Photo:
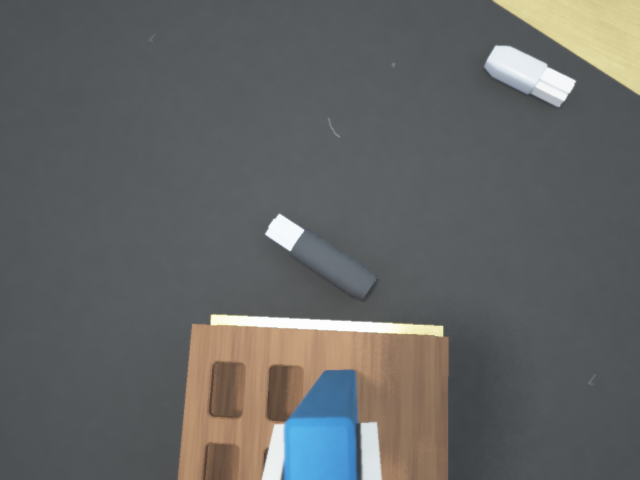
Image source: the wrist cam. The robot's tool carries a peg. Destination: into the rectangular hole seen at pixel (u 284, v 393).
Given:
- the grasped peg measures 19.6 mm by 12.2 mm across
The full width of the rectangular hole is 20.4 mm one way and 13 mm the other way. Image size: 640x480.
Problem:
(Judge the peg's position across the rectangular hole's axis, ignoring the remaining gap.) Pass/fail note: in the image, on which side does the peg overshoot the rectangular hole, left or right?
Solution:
Right
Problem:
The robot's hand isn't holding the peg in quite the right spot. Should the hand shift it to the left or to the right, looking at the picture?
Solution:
It should shift it to the left.
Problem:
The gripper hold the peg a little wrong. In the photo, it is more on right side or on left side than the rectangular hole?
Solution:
Right side
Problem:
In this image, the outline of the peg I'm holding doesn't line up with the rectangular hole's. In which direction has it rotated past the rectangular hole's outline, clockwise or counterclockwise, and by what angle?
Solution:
Counterclockwise, 5°.
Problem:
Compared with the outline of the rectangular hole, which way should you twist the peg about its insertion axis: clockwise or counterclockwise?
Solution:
Twist it clockwise.
